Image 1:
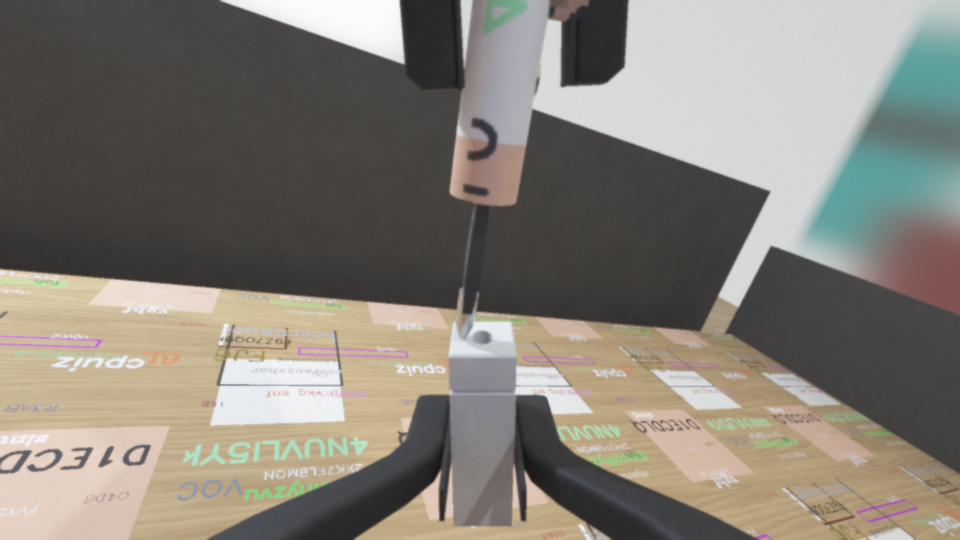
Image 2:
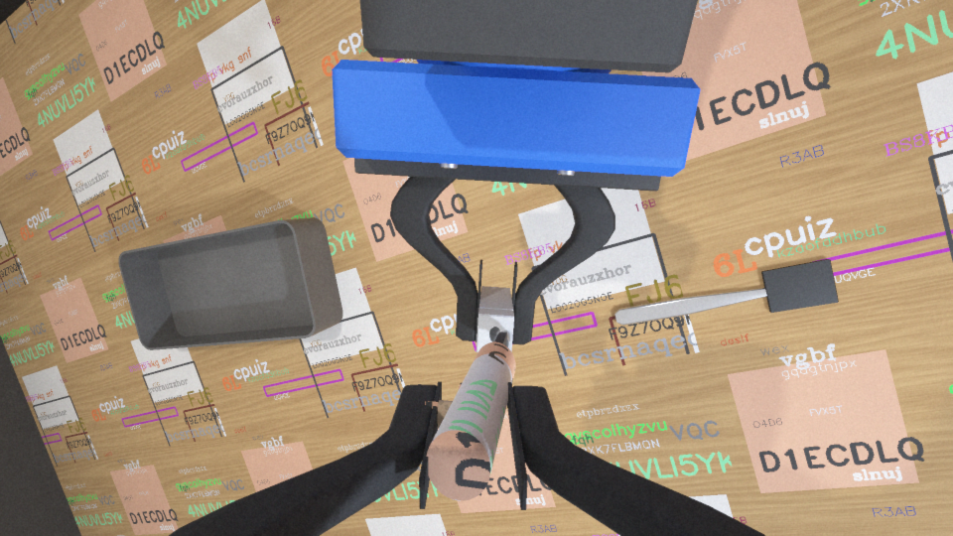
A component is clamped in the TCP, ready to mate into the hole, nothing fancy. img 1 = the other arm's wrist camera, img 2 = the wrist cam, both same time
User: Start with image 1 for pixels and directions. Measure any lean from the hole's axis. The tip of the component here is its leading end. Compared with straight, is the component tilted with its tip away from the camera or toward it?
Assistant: It's tilted with its tip away from the camera.
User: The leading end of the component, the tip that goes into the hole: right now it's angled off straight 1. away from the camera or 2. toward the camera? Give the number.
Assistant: 1
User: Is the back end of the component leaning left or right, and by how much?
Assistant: Right, 8°
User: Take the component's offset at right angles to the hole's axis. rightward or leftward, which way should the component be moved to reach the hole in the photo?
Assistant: rightward
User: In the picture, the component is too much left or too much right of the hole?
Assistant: Too much left
